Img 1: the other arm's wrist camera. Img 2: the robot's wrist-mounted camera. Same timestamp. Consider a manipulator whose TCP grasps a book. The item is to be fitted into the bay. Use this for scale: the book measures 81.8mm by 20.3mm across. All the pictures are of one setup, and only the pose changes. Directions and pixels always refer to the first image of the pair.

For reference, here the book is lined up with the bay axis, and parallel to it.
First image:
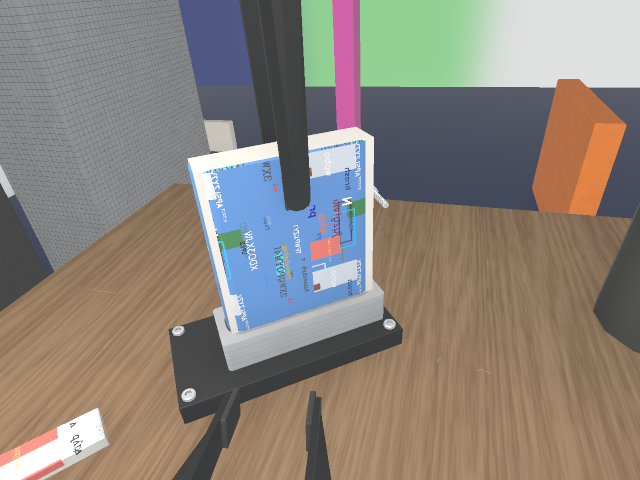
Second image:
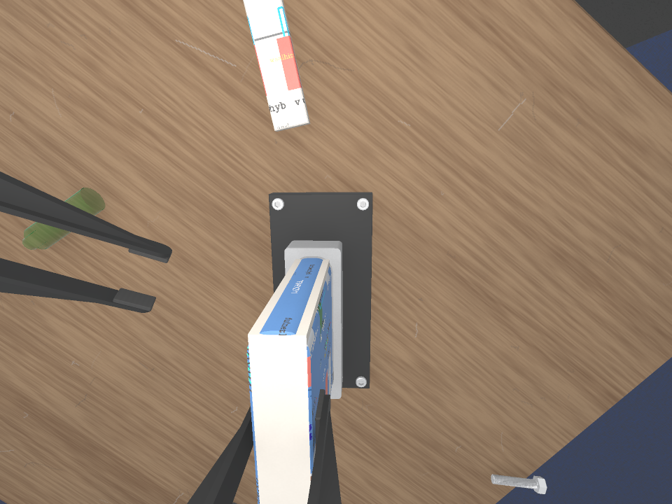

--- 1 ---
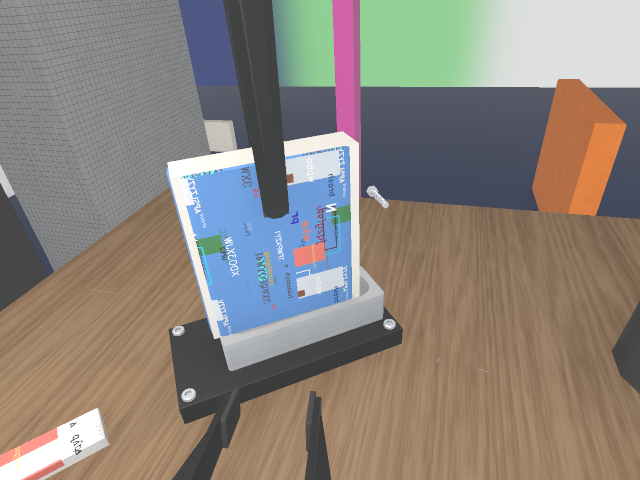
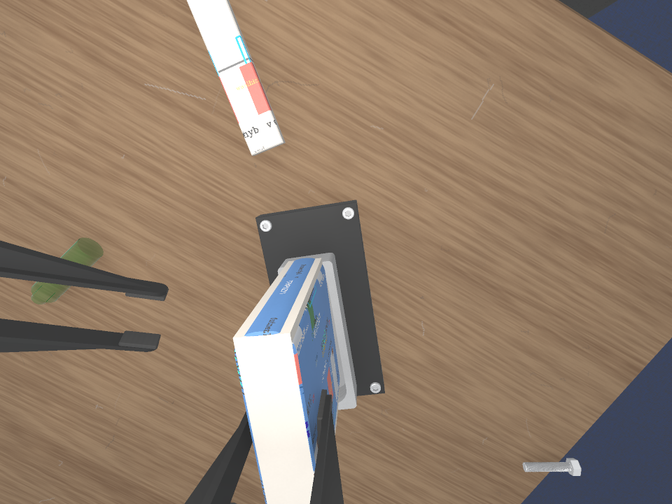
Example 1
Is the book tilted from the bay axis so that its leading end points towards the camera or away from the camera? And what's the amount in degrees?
1° away
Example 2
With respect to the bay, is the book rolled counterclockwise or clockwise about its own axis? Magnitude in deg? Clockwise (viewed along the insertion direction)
2° clockwise
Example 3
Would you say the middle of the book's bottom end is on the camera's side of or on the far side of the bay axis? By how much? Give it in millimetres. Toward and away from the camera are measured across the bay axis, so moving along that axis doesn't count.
2.7 mm to the camera's side
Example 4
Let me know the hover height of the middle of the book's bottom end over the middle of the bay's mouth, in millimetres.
0.3

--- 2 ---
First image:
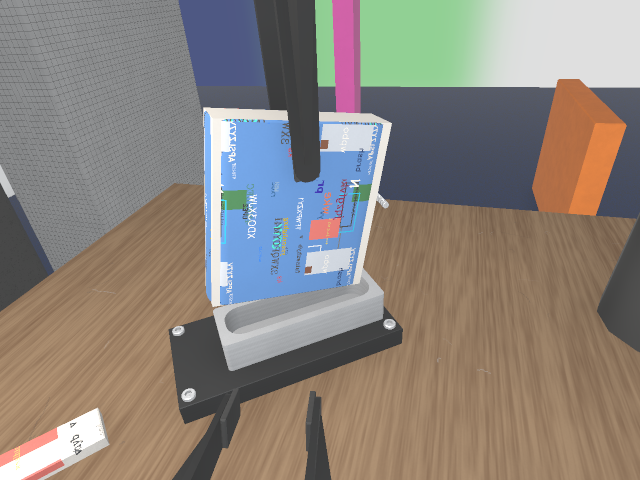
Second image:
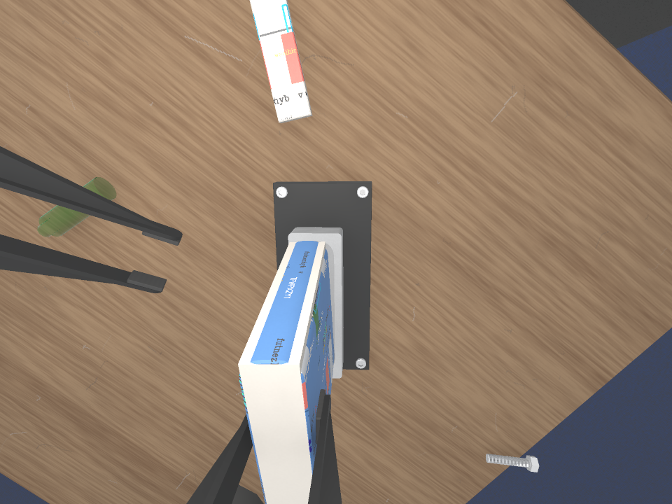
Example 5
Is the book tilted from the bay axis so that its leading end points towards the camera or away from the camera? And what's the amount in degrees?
3° towards
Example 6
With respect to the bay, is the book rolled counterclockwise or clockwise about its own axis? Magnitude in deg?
2° counterclockwise
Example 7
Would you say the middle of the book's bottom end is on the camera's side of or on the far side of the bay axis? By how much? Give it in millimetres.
1.6 mm to the camera's side
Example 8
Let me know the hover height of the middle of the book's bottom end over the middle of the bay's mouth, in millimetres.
14.5

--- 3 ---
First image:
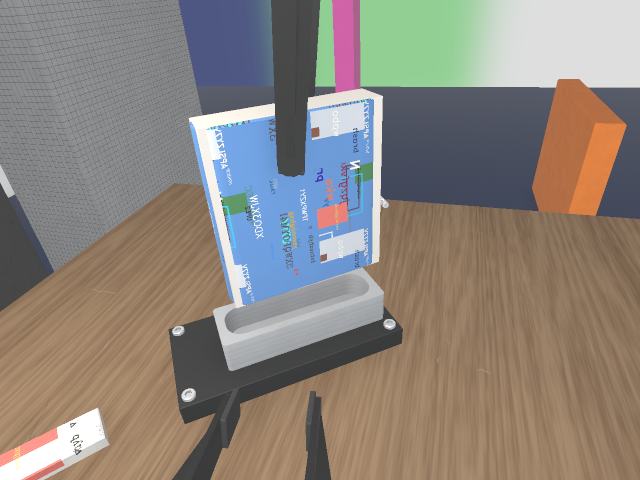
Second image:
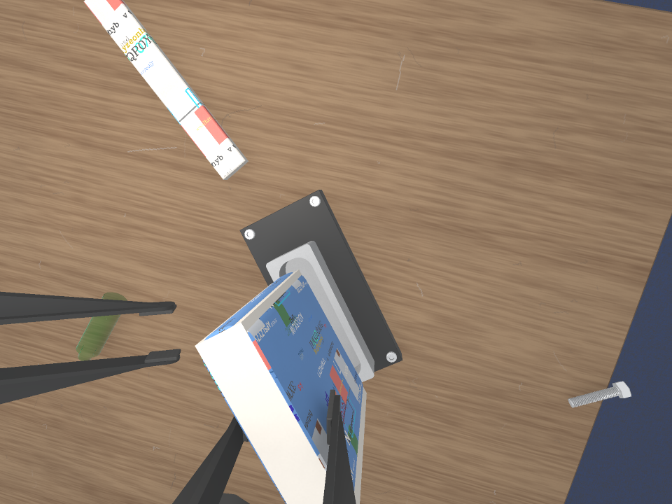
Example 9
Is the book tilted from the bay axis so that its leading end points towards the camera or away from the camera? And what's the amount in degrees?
0°
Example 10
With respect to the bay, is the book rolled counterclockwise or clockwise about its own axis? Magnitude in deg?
2° counterclockwise
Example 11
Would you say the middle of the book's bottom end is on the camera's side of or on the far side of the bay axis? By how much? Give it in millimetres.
1.1 mm to the far side
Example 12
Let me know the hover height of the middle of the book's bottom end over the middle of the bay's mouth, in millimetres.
17.6
